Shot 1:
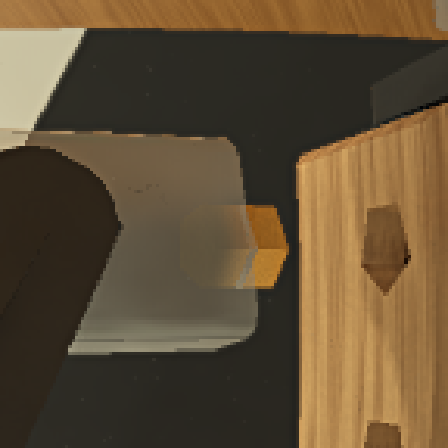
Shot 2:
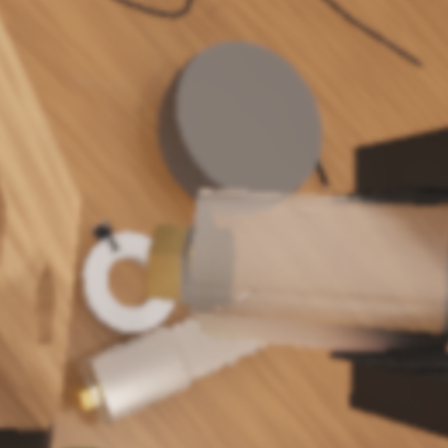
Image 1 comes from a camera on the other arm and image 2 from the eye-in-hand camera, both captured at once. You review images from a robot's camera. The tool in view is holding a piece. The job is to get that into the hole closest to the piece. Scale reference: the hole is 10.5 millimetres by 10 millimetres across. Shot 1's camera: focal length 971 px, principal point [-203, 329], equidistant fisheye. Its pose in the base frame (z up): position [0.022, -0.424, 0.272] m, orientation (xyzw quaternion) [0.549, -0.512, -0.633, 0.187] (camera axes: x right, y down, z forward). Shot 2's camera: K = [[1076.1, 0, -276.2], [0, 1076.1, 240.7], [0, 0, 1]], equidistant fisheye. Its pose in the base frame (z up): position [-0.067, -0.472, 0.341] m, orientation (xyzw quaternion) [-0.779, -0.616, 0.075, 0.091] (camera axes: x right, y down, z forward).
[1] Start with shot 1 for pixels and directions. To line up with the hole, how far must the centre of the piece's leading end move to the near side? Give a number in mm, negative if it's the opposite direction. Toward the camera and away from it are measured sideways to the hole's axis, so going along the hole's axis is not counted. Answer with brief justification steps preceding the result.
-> Shot 1: tip at [268, 246], hole at [384, 246]
Shot 2: tip at [152, 264], hole at [46, 306]
Let g be the gap along the axis, d the offset away from shot 1's camera, and s the offset downward in shot 1
s ≈ 0.5 mm
In shot 1 it looks 13.3 mm out along the axis: 0.84 g + 0.55 d = 13.3
In shot 2 it looks -5.0 mm across the axis (down is positive): -0.89 d - 0.45 s = -5.0
Solving: g = 12.3 mm, d = 5.4 mm
So: 5.4

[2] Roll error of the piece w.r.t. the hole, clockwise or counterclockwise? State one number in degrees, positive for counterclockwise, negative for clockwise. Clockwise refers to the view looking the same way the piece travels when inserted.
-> 10
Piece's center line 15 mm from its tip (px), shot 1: [149, 244]
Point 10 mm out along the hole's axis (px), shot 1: [309, 243]
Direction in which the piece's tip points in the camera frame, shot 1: [1.00, -0.01, 0.06]
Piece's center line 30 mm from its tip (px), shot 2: [406, 282]
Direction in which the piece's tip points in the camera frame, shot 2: [-0.83, -0.06, 0.56]
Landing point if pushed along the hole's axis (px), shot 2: [50, 264]
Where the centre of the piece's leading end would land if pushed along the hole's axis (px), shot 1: [360, 249]

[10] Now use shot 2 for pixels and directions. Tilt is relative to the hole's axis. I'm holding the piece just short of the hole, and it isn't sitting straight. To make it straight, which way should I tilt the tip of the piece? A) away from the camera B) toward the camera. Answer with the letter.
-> B

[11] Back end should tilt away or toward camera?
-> away
